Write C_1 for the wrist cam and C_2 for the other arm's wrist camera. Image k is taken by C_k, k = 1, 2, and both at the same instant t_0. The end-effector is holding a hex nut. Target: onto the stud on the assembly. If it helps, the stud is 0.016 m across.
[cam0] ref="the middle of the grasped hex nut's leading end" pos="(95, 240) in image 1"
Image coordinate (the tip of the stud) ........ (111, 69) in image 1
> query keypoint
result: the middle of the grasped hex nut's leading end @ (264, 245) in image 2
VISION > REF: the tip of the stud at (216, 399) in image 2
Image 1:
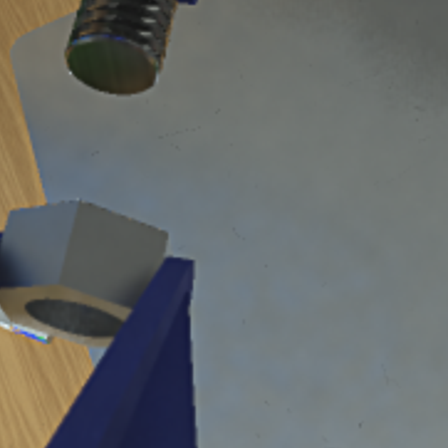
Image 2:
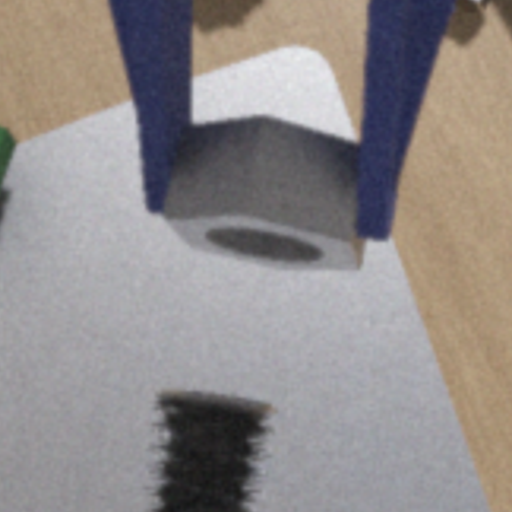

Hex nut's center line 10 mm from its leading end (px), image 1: (81, 297)
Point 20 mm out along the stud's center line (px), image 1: (83, 179)
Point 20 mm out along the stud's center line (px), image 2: (241, 239)
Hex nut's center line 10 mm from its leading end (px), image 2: (278, 176)
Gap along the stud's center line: 23.0 mm
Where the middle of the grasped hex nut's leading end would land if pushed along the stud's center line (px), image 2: (239, 412)
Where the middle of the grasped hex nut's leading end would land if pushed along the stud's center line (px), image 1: (123, 119)
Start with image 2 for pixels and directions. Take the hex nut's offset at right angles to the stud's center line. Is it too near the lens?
No
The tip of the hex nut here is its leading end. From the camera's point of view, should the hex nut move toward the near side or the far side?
Toward the near side.
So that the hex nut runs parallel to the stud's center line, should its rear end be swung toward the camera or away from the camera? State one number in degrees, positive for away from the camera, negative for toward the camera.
-1
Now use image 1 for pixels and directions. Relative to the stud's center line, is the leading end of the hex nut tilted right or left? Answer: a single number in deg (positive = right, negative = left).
+1
